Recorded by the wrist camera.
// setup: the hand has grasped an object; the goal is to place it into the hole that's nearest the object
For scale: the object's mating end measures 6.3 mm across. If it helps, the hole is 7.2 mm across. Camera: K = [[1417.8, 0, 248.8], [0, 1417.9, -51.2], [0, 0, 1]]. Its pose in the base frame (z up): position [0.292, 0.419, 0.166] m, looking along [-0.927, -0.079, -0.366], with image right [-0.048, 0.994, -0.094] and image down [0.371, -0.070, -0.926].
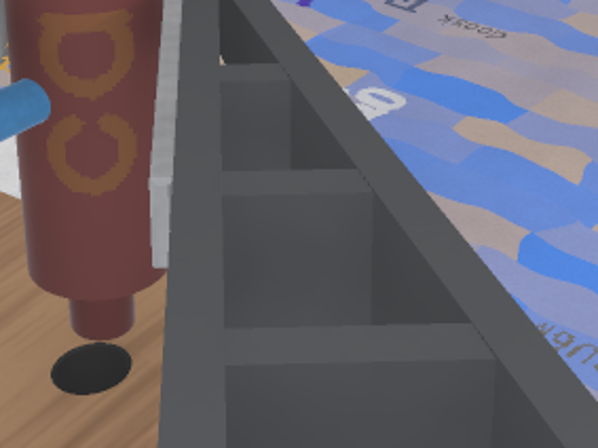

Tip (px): (102, 322)
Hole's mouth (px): (91, 368)
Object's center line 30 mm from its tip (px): (88, 37)
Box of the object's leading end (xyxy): [70, 303, 135, 341]
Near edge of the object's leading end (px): (106, 341)
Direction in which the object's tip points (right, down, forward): [0.01, 0.94, 0.34]
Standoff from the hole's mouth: 2.8 mm
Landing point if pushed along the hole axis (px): (106, 346)
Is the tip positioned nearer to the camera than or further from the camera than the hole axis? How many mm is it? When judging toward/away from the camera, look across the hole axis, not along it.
Further, 2.9 mm
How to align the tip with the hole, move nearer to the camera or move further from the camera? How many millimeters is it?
Nearer, 2.9 mm
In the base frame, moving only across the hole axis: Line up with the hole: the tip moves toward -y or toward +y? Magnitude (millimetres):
-y, 1.0 mm
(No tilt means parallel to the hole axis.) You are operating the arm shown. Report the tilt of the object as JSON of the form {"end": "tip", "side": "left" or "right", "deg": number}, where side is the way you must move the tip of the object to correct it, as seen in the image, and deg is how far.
{"end": "tip", "side": "right", "deg": 5.1}
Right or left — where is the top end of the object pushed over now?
It is pushed over to the right.
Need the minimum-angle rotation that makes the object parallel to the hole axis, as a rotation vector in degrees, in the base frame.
[5, 2, 0]
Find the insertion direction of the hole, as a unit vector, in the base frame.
[0.00, 0.00, -1.00]
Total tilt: 5.2°
